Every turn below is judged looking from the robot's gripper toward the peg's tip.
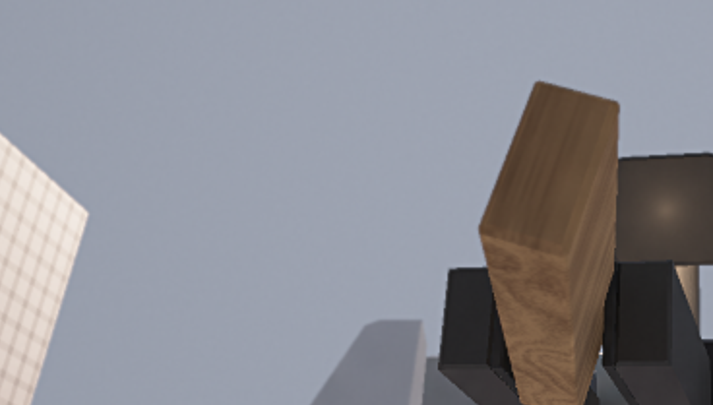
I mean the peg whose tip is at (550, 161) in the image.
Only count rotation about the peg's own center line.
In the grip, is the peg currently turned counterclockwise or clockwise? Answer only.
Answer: counterclockwise
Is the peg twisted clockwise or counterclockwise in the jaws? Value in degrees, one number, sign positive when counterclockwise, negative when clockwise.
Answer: 15
